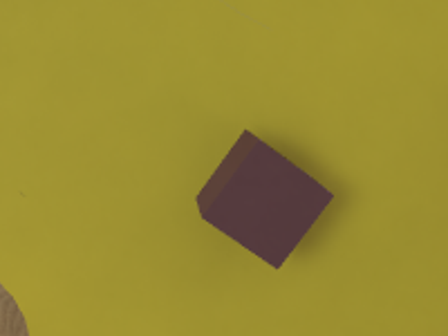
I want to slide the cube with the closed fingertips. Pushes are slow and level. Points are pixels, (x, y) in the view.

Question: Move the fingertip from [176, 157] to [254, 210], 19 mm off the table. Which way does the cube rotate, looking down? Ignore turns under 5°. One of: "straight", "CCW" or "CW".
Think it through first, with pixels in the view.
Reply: In the view, it goes mostly right.
The center of mass is at [261, 196].
The push's line passes below the center of mass.
Pushing right, below the center of mass, turns it counterclockwise.
Answer: CCW
